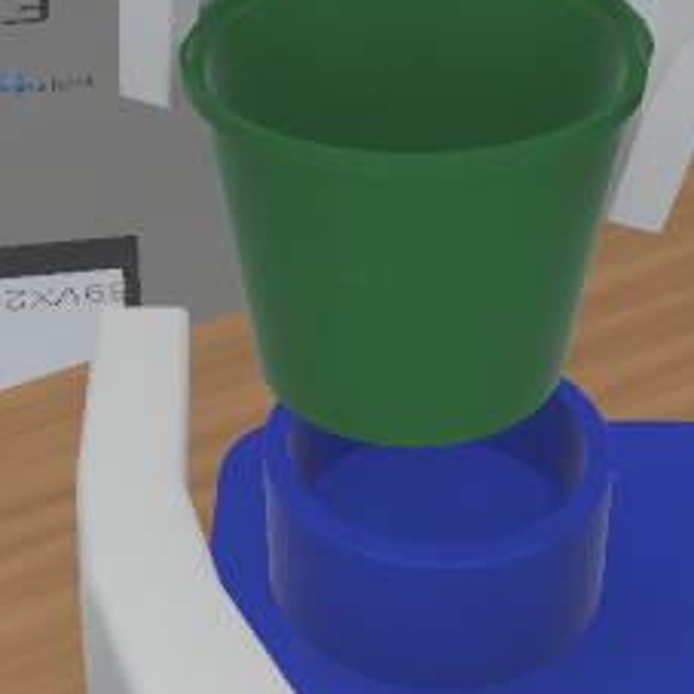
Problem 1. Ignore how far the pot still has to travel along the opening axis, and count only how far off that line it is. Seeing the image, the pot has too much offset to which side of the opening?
The left
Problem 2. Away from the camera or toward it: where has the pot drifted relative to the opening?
Toward it
